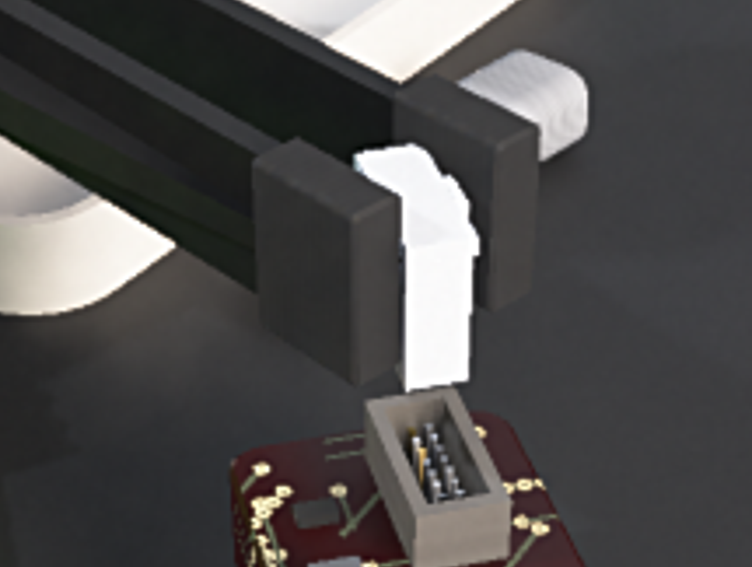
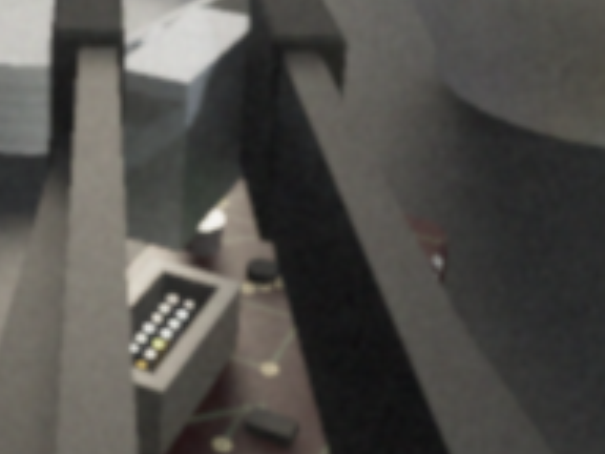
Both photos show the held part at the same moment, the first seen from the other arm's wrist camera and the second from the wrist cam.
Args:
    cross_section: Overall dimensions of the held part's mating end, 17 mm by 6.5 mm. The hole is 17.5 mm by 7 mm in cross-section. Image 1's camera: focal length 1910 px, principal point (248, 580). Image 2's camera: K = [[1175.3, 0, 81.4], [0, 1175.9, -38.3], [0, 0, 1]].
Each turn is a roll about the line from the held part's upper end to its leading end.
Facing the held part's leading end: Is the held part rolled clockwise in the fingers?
No
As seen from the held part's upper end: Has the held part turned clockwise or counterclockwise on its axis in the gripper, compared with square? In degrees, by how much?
Clockwise, 26.9°
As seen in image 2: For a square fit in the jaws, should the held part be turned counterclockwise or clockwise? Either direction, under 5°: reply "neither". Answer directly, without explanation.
Counterclockwise
